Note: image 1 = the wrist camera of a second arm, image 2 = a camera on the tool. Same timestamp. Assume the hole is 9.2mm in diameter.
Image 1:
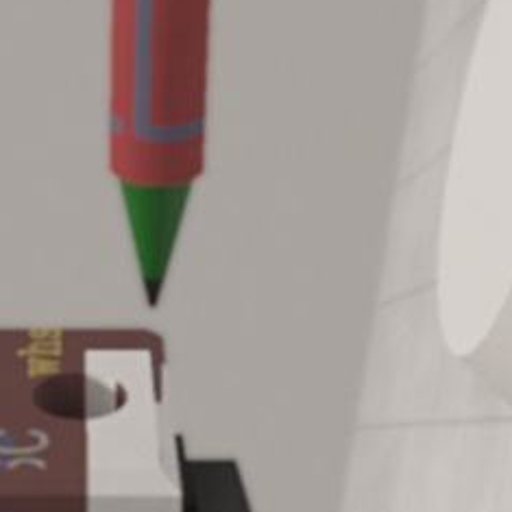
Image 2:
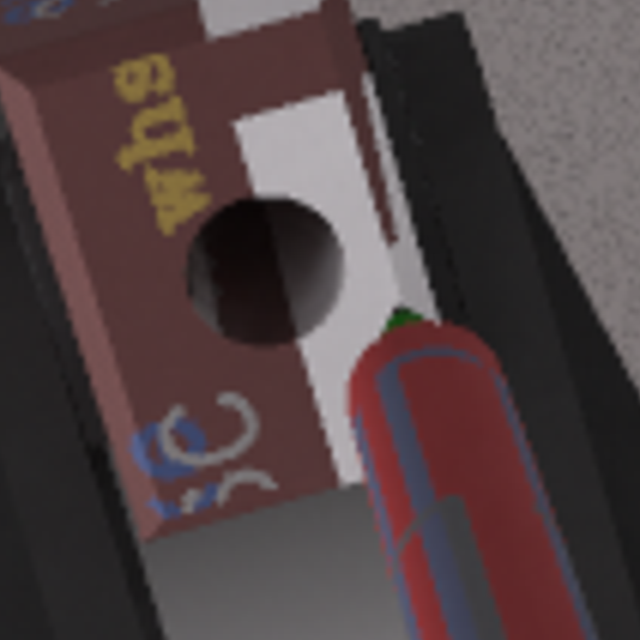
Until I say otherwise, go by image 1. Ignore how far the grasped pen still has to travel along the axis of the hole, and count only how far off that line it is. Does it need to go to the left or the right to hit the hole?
left

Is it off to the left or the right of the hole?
right

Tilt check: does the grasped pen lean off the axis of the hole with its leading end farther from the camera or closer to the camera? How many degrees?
1 degree closer

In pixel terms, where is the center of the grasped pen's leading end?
[152, 306]

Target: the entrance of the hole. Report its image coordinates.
[79, 395]

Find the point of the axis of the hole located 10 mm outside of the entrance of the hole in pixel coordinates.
[80, 301]

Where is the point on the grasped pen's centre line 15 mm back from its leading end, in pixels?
[156, 153]

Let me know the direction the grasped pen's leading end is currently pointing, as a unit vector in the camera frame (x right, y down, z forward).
[0.00, 0.90, 0.44]

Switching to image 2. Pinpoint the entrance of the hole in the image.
[265, 271]

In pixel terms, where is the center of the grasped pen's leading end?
[399, 312]

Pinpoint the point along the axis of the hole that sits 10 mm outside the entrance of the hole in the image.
[280, 331]

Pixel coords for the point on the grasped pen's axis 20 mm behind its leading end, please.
[439, 439]

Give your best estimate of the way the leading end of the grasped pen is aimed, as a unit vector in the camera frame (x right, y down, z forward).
[-0.15, -0.41, 0.90]

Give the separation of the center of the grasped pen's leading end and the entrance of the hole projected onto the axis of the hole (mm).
9.9

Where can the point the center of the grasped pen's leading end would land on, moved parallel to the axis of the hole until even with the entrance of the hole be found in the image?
[381, 253]

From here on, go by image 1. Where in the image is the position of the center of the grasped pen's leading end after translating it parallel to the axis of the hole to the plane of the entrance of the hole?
[150, 400]

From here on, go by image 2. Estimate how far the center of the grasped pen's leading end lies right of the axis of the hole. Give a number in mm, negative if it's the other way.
6.7
